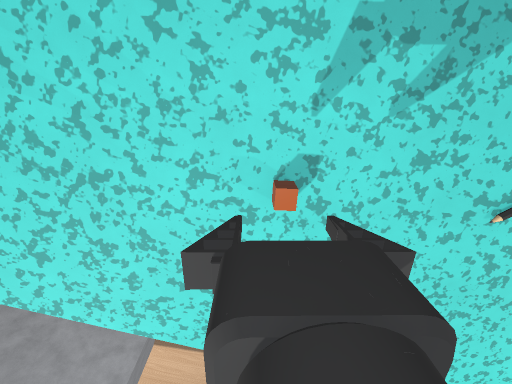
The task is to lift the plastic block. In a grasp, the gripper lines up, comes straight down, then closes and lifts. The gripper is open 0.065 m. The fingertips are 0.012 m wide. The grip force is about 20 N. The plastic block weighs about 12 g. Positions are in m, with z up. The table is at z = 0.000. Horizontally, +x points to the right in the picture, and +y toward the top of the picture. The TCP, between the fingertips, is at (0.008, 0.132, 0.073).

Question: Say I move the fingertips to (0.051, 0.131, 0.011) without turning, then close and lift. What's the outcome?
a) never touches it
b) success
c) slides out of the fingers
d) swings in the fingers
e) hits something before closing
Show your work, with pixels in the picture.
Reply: Open fingertips: (286, 194) and (349, 194)
Their height above the table: 0.011 m
Way in: a finger hits the plastic block at (288, 205).
Answer: e

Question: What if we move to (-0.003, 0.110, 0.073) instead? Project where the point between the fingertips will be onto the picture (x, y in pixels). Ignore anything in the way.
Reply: (269, 246)

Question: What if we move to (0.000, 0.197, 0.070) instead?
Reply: (275, 136)
